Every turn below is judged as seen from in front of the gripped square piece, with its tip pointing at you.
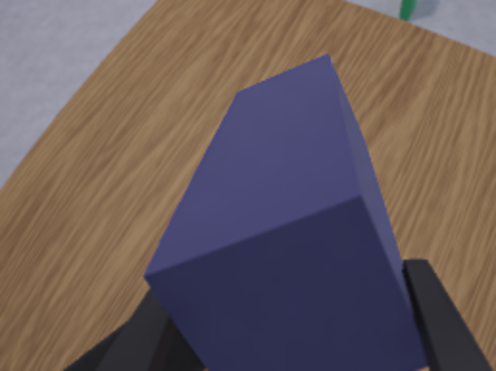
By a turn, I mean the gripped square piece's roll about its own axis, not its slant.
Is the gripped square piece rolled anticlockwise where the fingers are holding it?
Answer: no
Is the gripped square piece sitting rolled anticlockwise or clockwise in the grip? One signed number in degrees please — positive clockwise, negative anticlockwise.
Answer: 23.2
